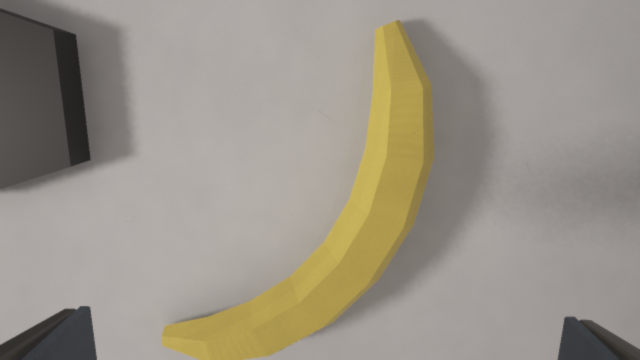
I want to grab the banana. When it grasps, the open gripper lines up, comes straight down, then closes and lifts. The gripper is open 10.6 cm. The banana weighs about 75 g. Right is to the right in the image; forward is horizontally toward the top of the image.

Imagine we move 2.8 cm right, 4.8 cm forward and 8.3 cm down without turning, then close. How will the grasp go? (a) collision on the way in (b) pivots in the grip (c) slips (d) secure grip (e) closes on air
d

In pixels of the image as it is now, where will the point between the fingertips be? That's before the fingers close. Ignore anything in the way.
(398, 108)
